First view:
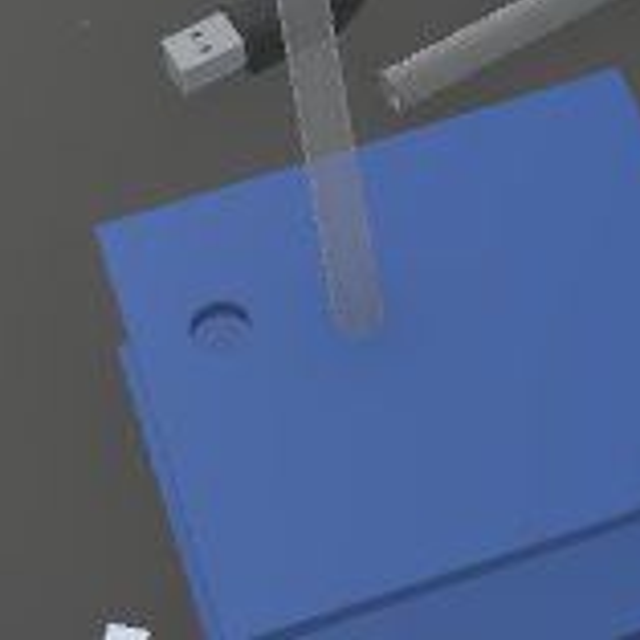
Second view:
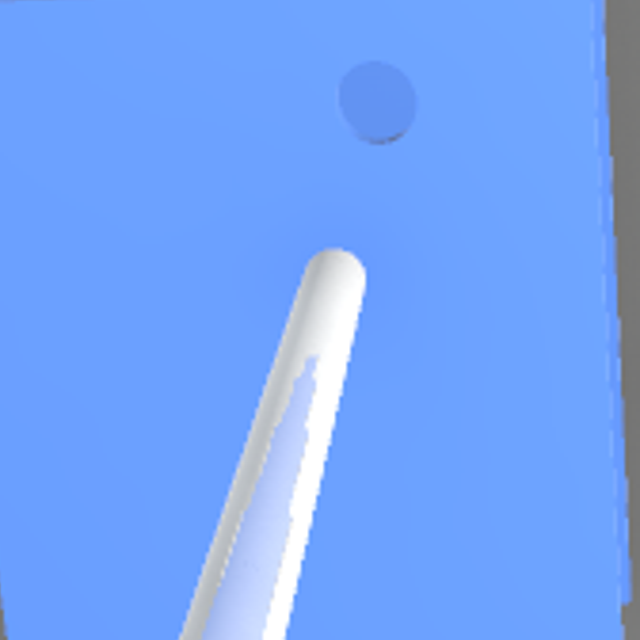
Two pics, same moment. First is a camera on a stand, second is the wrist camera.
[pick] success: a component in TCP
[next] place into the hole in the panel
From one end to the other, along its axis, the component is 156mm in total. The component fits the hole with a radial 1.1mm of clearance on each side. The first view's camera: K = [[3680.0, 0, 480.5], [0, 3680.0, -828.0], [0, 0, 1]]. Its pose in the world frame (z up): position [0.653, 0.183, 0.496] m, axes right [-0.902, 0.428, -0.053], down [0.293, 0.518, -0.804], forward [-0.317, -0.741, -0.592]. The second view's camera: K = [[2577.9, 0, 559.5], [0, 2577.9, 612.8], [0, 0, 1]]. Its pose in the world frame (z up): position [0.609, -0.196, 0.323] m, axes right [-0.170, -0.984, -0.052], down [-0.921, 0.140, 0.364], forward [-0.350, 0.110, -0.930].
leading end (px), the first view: (359, 318)
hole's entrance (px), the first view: (220, 327)
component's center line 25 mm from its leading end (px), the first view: (339, 204)
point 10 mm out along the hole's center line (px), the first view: (213, 285)
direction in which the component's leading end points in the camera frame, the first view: [0.10, 0.84, 0.54]
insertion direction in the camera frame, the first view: [0.05, 0.80, 0.59]
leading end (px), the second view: (334, 279)
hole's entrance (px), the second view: (375, 103)
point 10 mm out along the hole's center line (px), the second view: (364, 119)
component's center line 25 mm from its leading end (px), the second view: (320, 329)
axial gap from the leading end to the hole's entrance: 0 mm
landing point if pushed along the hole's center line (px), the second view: (335, 278)
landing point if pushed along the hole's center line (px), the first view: (359, 320)
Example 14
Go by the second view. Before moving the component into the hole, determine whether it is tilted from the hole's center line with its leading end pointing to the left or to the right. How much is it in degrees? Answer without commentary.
left, 4 degrees
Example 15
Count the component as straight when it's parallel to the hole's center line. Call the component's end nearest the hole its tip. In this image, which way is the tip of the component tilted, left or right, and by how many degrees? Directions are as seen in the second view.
Left, 4 degrees
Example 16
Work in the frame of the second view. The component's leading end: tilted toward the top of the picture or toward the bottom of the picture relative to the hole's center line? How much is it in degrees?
down, 2 degrees
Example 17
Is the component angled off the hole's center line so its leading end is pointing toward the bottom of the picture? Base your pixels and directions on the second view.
yes
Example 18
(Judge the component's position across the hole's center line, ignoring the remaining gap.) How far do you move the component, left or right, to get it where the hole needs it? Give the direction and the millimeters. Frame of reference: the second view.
5 mm right
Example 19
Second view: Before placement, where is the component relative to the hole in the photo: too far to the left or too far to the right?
It's too far to the left.
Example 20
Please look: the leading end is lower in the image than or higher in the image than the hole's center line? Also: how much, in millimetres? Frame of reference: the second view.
lower, 20 mm
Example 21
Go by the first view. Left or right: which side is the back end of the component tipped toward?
Left
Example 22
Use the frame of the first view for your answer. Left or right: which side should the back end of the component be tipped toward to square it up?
Right
